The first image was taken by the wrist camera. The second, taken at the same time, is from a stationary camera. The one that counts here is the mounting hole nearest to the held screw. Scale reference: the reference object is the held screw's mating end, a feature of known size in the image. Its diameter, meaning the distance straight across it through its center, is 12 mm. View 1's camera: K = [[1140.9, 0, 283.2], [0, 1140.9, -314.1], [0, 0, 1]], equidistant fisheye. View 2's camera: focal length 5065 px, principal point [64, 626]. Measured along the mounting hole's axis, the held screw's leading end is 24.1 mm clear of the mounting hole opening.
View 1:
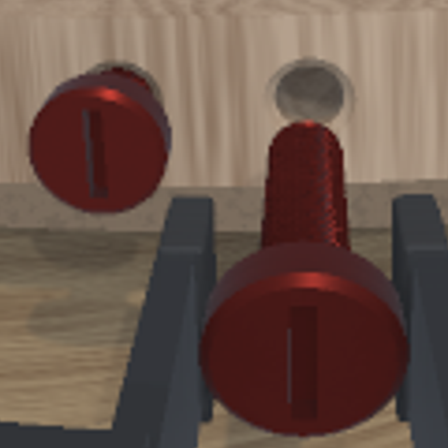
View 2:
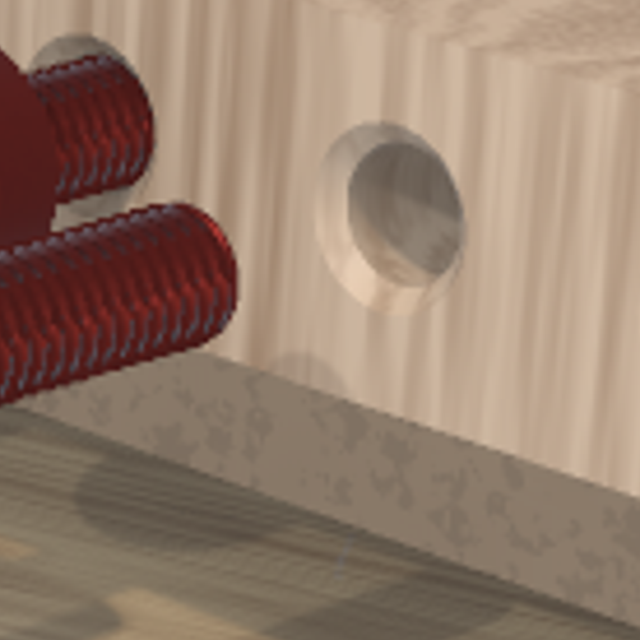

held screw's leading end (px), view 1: [305, 153]
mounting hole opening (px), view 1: [309, 101]
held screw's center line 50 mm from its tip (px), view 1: [304, 314]
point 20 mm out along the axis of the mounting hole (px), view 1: [310, 143]
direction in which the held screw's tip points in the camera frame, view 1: [0.02, 0.01, 1.00]
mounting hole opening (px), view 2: [388, 219]
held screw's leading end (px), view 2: [187, 272]
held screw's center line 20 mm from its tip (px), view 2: [14, 321]
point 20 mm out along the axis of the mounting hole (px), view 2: [229, 265]
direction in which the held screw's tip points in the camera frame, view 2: [0.69, -0.24, 0.69]
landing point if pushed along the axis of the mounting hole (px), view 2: [380, 216]
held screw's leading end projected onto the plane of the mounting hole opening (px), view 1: [304, 100]

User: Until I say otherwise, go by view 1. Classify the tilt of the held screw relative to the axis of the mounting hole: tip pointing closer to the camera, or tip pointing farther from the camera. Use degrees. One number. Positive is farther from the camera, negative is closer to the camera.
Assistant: 0.0

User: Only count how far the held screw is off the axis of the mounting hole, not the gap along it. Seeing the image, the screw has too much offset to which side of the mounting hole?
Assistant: The left

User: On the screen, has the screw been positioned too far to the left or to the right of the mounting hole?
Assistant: It has been positioned too far to the left.

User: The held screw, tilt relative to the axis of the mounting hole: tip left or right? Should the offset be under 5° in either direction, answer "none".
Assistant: none

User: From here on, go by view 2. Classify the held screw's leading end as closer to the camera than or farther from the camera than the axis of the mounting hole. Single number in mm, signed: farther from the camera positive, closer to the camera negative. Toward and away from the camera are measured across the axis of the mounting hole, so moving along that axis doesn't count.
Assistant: 1
